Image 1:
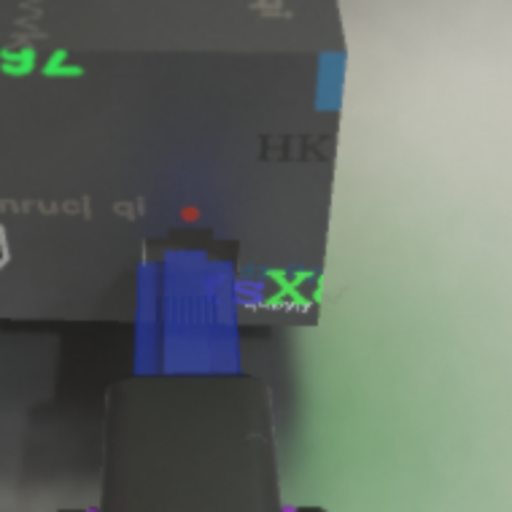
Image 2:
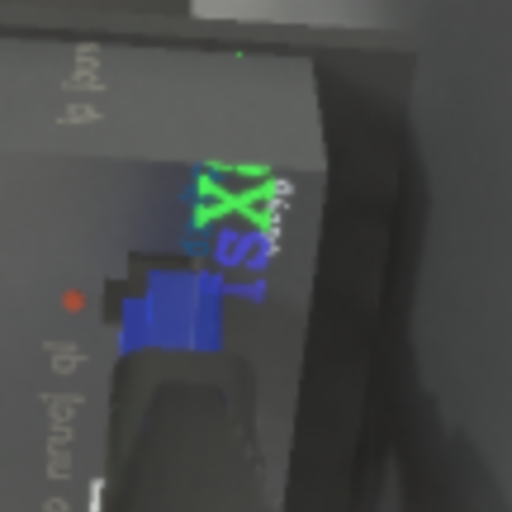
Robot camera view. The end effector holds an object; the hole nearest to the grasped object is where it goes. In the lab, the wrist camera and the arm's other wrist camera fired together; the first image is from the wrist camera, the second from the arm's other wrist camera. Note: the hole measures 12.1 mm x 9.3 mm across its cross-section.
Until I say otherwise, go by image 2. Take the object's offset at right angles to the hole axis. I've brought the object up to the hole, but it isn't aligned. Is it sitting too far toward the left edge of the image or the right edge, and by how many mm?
The right edge, 2 mm
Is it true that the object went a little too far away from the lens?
Yes
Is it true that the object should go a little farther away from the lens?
No
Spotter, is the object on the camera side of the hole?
No
